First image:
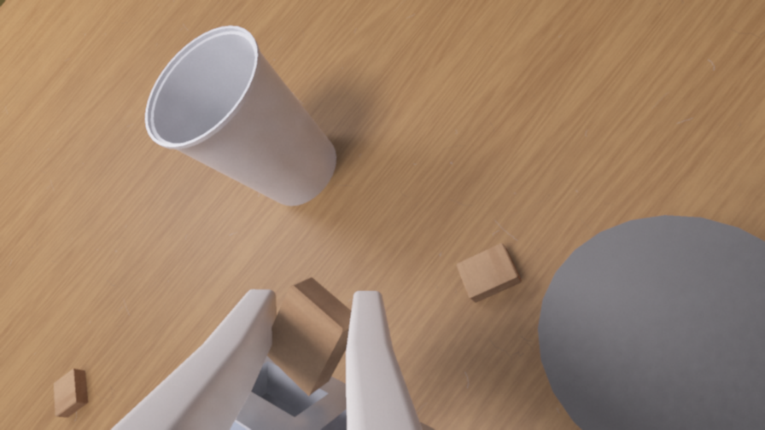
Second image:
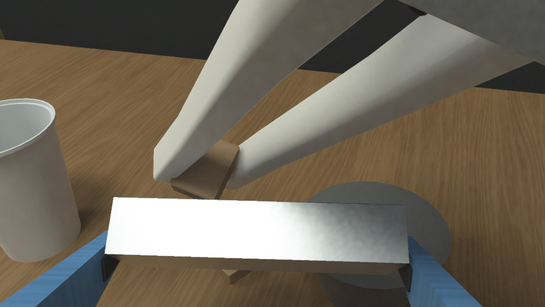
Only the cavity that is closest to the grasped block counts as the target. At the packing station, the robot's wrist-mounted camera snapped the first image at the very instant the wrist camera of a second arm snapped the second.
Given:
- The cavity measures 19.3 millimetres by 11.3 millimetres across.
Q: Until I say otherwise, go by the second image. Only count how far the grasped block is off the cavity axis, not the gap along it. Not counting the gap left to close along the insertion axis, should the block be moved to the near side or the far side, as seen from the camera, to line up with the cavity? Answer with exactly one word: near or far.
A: near
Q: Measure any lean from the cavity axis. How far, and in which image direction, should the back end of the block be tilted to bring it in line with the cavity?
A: 21° to the left
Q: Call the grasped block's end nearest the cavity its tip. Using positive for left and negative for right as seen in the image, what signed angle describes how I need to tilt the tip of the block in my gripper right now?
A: -21°
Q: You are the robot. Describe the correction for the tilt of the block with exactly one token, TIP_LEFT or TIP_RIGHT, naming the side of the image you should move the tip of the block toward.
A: TIP_RIGHT
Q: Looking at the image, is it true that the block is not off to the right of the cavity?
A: No
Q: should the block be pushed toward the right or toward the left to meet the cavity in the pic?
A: toward the left
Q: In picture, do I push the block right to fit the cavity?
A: No
